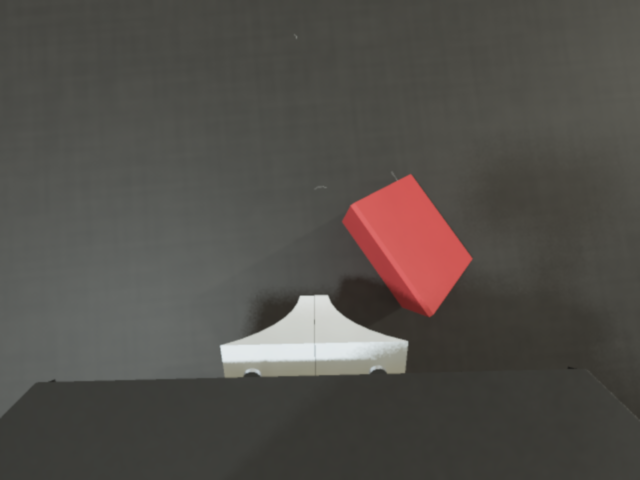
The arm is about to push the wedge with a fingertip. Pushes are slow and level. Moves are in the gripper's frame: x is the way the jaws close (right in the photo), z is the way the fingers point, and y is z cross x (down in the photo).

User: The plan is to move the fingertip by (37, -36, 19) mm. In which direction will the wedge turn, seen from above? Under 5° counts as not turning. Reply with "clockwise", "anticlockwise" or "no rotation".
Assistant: clockwise

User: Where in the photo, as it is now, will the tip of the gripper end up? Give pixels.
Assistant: (400, 211)
